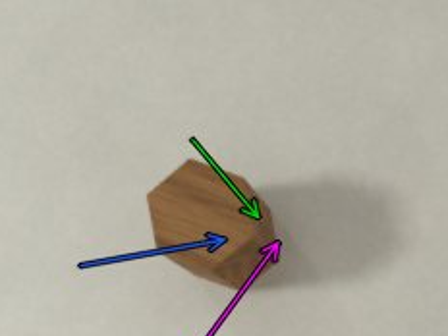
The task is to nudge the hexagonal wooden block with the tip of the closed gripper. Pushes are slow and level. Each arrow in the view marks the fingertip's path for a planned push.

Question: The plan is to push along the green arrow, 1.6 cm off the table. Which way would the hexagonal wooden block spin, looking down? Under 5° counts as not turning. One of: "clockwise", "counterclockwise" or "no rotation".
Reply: clockwise
